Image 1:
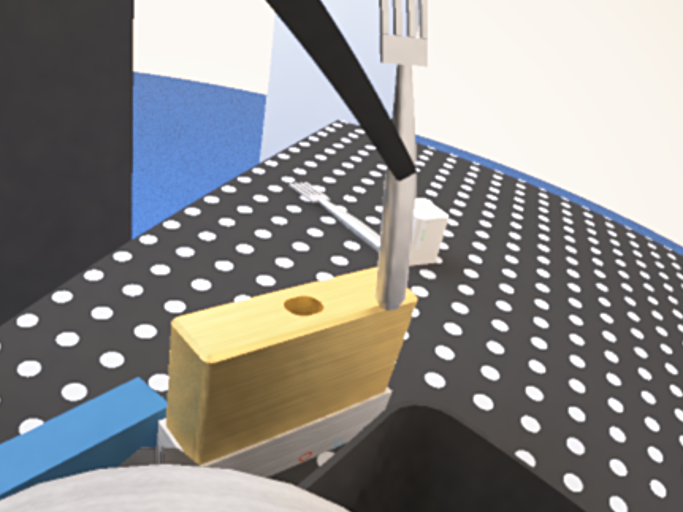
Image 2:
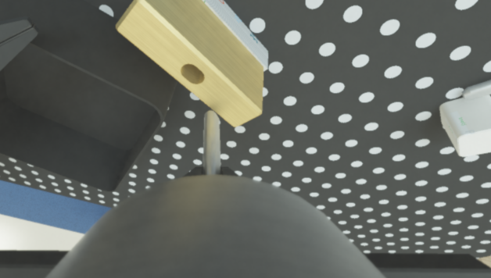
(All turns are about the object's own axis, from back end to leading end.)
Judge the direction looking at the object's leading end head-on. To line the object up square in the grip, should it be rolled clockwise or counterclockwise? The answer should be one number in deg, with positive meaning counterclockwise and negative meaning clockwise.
28
